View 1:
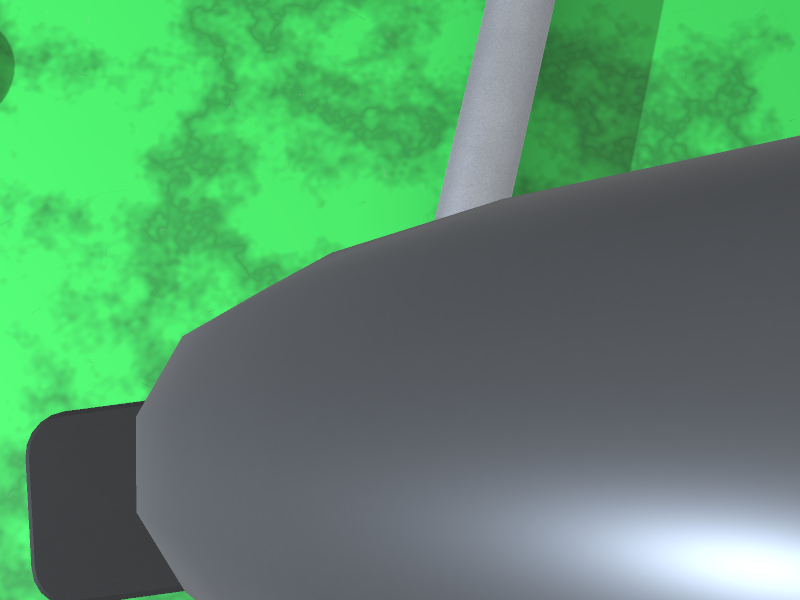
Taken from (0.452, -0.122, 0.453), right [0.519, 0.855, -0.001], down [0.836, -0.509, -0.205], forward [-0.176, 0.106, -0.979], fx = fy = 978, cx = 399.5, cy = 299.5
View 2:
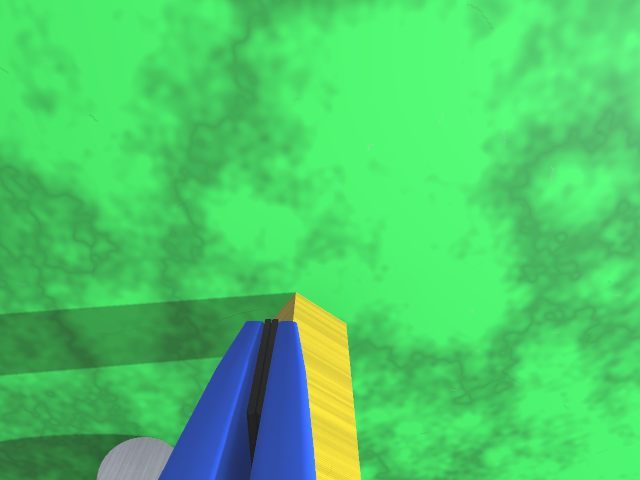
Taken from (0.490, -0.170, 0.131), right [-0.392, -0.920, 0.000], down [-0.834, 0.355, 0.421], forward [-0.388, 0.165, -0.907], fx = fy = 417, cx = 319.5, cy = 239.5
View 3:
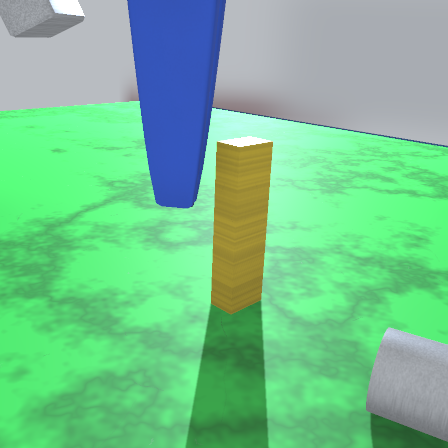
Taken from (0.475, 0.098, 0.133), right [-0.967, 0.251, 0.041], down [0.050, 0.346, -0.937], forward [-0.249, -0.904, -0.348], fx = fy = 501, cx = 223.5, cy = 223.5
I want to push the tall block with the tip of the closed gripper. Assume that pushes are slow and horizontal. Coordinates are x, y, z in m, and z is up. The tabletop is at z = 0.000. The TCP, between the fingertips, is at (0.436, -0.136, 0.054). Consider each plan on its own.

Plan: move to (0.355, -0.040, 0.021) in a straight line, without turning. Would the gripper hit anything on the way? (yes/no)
yes

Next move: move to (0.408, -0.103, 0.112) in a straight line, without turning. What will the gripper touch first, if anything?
The tall block
